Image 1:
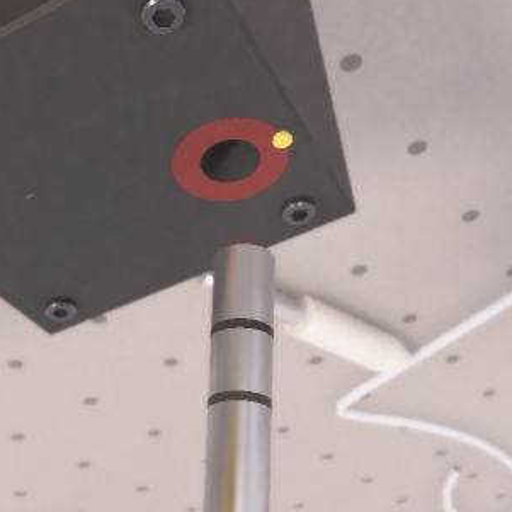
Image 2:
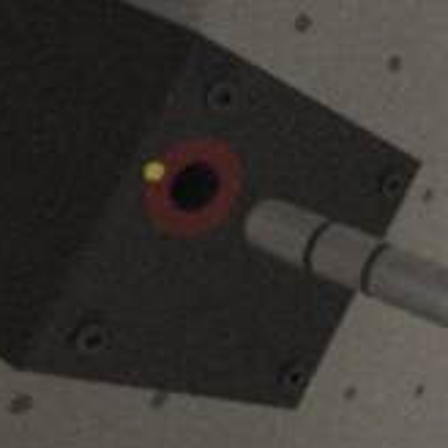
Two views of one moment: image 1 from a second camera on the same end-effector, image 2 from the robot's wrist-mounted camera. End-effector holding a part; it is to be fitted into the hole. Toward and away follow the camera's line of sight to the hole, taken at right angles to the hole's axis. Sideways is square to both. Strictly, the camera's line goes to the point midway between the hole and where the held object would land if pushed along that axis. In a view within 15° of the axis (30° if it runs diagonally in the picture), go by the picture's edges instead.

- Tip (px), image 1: (244, 251)
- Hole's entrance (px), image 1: (230, 161)
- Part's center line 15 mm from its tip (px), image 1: (240, 387)
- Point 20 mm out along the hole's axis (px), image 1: (255, 316)
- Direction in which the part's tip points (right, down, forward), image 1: [0.03, -0.96, 0.26]
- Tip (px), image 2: (258, 220)
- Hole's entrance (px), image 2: (195, 187)
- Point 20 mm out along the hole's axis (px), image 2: (304, 245)
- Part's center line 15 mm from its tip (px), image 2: (366, 264)
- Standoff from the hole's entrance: 11.9 mm
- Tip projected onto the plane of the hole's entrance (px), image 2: (195, 186)
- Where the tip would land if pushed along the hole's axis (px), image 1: (230, 161)
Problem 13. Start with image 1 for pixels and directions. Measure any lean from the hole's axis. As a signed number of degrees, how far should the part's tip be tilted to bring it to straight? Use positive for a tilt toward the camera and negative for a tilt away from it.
-7.8°
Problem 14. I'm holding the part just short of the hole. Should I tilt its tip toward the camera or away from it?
Away from the camera.
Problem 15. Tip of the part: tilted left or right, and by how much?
Right by 9.8°
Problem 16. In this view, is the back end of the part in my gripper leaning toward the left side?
Yes
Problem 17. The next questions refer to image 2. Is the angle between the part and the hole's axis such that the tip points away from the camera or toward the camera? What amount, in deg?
Toward, 11.4°
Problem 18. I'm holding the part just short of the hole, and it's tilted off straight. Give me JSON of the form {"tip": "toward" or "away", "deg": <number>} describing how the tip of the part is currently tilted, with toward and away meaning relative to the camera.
{"tip": "toward", "deg": 11.4}
